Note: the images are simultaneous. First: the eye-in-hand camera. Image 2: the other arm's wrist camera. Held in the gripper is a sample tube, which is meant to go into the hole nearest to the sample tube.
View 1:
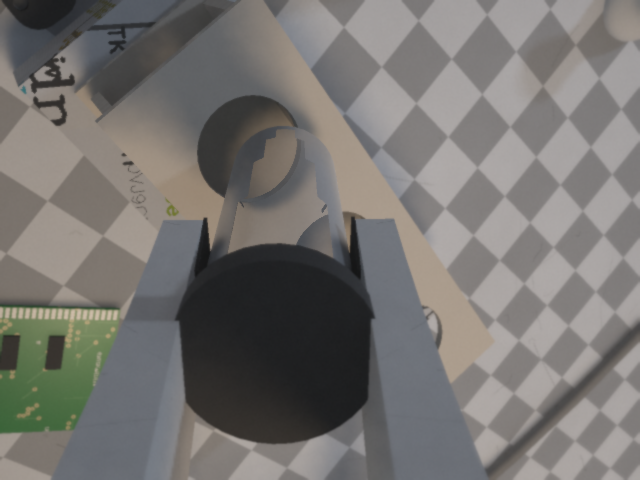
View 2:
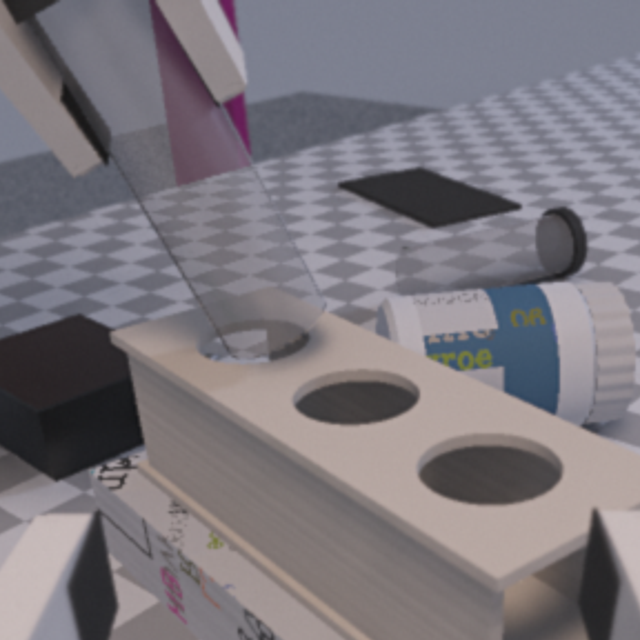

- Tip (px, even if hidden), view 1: (284, 175)
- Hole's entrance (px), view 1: (250, 150)
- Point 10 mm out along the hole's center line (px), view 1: (265, 160)
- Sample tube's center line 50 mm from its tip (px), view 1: (280, 260)
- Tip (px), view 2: (279, 330)
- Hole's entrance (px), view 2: (253, 340)
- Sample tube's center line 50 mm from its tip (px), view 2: (161, 122)
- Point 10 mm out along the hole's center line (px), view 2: (248, 300)
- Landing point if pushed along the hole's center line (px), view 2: (281, 349)
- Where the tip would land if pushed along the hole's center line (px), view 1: (277, 170)
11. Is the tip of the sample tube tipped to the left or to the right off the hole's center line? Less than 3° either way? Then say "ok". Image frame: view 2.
Right
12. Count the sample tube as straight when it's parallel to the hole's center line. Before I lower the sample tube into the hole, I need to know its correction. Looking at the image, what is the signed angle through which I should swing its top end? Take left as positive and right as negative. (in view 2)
-23°
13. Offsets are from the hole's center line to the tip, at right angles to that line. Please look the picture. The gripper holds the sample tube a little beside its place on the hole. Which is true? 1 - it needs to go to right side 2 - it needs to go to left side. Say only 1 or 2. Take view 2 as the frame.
2
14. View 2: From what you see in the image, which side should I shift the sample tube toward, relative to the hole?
The left
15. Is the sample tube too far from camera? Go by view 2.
No
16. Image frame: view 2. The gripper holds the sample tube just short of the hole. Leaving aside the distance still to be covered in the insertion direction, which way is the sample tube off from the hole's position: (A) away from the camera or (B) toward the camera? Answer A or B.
B
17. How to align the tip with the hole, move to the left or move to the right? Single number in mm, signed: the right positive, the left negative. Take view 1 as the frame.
-6.9
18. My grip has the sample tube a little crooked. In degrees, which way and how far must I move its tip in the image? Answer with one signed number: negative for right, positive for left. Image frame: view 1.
23°
